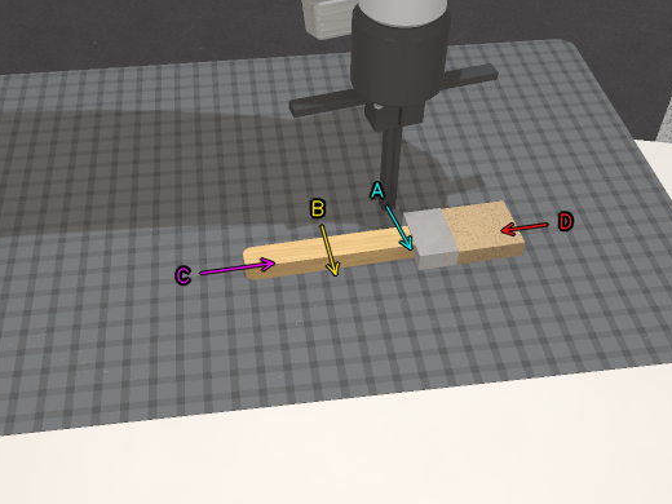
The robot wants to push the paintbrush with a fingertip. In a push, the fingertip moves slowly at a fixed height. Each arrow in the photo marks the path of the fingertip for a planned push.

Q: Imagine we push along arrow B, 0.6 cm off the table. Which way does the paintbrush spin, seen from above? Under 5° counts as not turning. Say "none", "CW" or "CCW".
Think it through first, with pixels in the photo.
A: The push goes from (321, 225) to (335, 274).
In the photo, it goes mostly down.
The center of mass is at (406, 242).
The push's line passes left of the center of mass.
Pushing down, left of the center of mass, turns it counterclockwise.
Answer: CCW
